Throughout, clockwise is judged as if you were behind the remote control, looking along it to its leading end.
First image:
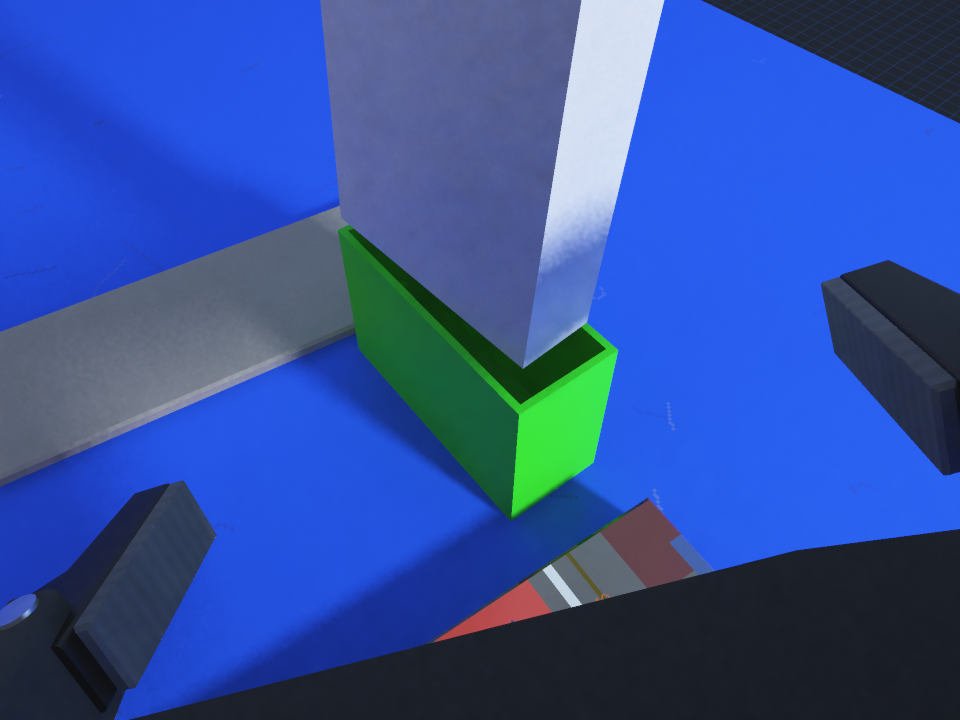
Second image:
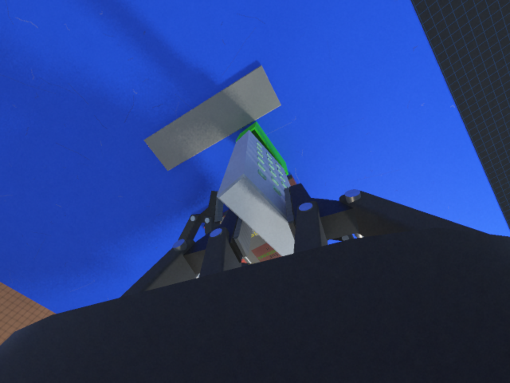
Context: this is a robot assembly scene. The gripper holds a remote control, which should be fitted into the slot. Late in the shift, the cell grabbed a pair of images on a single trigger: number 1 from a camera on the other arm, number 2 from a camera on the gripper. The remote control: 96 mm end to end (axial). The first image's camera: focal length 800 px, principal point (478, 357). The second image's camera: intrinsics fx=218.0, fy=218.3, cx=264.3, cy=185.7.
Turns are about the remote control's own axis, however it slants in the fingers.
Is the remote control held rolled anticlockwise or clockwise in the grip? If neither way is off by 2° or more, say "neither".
Anticlockwise
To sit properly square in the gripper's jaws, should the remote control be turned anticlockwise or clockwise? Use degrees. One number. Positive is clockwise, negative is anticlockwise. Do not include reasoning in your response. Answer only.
21
